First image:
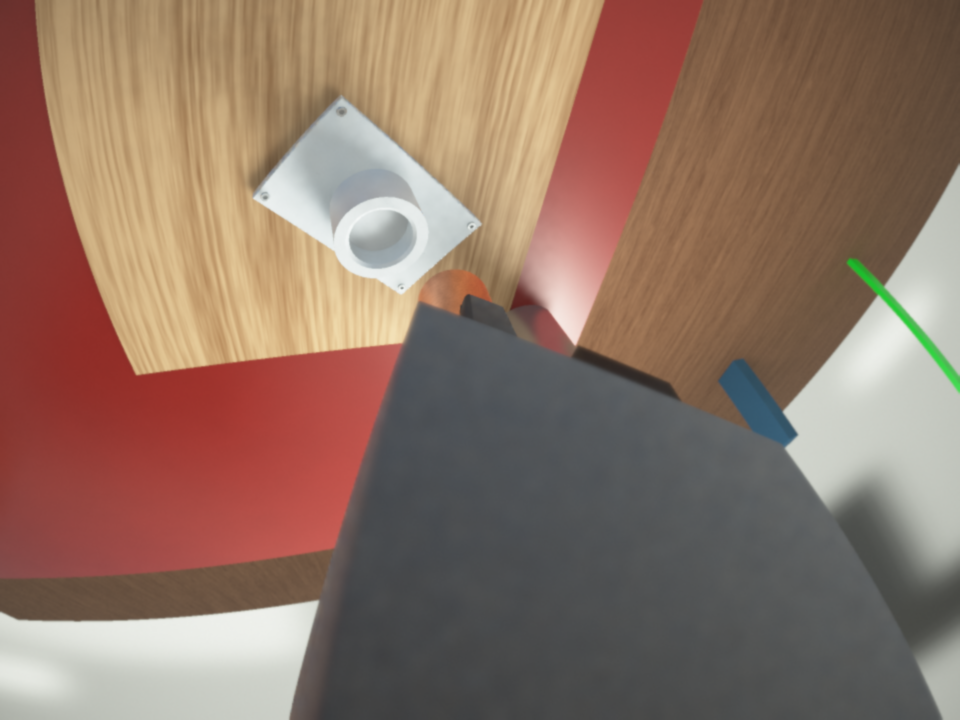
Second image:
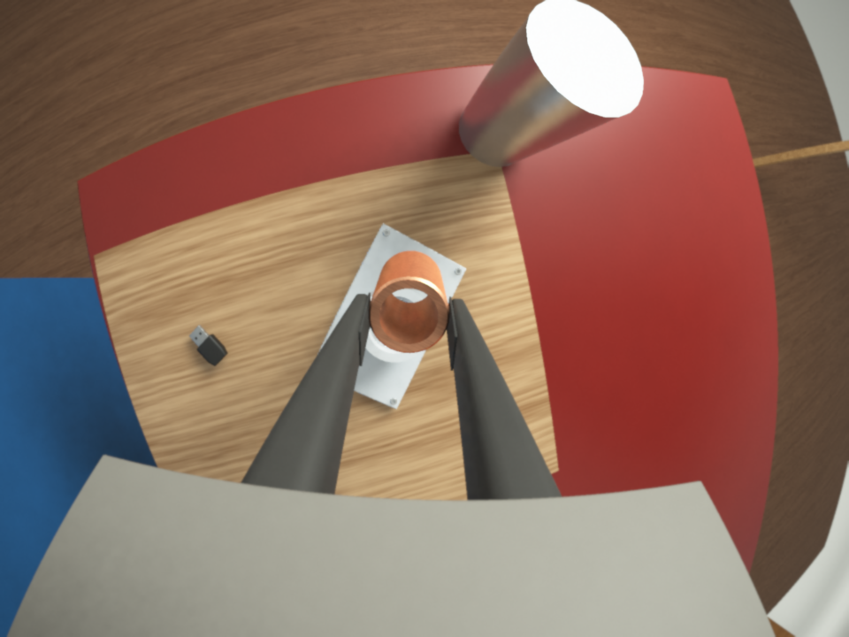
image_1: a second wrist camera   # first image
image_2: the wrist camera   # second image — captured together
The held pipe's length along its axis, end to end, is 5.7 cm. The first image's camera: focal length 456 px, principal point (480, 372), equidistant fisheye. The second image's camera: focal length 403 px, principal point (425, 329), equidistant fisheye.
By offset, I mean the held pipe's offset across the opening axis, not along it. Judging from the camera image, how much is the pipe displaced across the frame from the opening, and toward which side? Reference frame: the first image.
23 mm toward the right

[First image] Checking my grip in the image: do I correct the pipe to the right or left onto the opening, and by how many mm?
Left, 23 mm

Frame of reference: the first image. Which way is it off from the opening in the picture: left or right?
Right

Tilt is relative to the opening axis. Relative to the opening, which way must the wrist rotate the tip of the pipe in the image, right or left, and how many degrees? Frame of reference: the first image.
Left, 6 degrees

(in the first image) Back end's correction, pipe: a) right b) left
a

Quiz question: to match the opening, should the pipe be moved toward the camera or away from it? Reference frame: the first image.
Toward it

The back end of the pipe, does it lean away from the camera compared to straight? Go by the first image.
No
